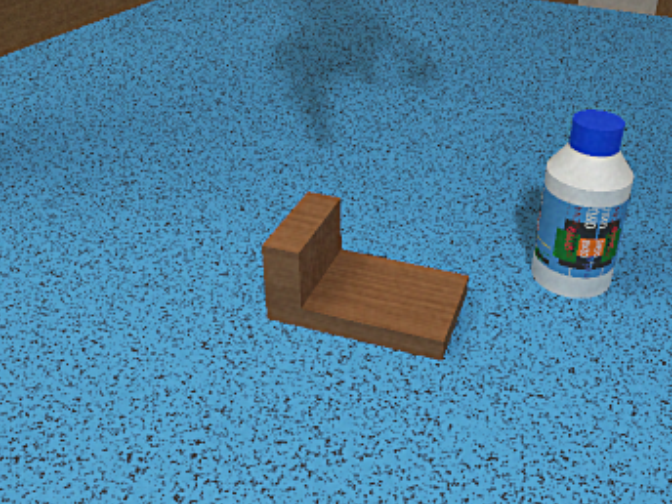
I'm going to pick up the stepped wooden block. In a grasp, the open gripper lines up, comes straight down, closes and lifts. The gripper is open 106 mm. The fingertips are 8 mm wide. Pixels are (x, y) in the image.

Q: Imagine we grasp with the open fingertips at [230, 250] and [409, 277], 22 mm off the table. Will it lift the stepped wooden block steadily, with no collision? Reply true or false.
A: true
